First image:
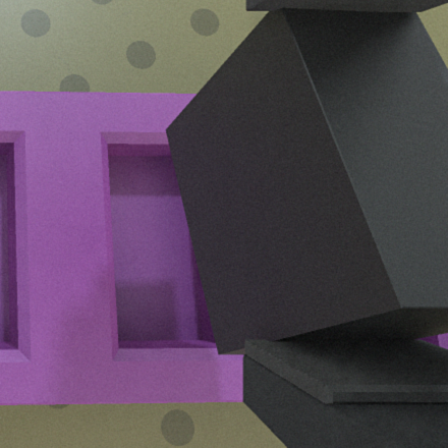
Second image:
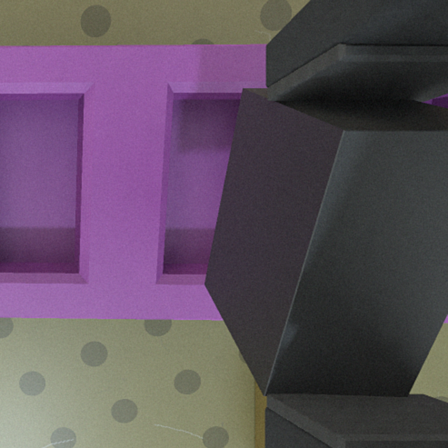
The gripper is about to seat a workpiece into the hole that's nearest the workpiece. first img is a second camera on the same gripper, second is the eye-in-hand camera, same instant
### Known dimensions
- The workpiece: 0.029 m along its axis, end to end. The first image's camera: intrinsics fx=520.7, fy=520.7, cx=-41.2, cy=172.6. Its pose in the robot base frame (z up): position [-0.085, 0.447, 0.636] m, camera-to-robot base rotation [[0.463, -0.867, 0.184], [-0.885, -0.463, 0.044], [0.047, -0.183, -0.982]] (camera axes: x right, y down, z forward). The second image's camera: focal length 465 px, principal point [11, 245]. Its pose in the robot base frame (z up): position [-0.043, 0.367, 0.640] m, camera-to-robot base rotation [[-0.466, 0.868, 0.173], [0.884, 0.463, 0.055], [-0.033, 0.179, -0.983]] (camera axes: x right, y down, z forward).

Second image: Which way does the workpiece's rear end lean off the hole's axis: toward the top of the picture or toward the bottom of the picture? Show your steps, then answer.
Leading end at [274, 196]
20 mm back along its center line: [335, 248]
If it were straight, that would be at [354, 208]
The difference has a component of 43.6 px toward the bottom of the picture
At about 7.65 px/mm, that's 43.6 / 7.65 = 5.7 mm
Its rear end leans asin(5.7 / 20) = 17° that way, so its leading end points toward the top of the picture
=> Down
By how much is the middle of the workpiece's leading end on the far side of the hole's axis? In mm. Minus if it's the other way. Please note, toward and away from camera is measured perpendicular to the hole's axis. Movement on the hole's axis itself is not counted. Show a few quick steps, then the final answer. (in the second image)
The second image: leading end at [274, 196], hole at [222, 187]
The first image: leading end at [243, 232], hole at [172, 242]
Let g be the gap along the axis, d the offset away from the second image's camera, and s the offset downward in the second image
s ≈ 0.4 mm
In the second image it looks 8.5 mm out along the axis: 0.38 g + 0.92 d = 8.5
In the first image it looks 10.3 mm out along the axis: 0.42 g - 0.88 d + 0.22 s = 10.3
Solving: g = 23.4 mm, d = -0.4 mm
=> -0.4
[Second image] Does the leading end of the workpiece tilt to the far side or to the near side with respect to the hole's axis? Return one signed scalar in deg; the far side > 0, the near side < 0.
1
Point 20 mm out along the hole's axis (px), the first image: [228, 235]
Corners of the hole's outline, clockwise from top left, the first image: [110, 141], [219, 142], [238, 349], [122, 350]
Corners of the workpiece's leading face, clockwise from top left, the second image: [242, 88], [362, 87], [301, 287], [204, 284]
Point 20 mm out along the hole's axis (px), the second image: [268, 193]
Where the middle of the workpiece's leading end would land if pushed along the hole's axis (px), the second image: [219, 188]
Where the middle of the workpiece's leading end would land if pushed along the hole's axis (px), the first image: [175, 240]
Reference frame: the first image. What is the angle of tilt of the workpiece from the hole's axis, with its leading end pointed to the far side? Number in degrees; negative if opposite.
-6
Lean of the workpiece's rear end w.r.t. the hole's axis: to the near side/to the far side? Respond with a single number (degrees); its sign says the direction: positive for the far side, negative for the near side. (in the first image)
6
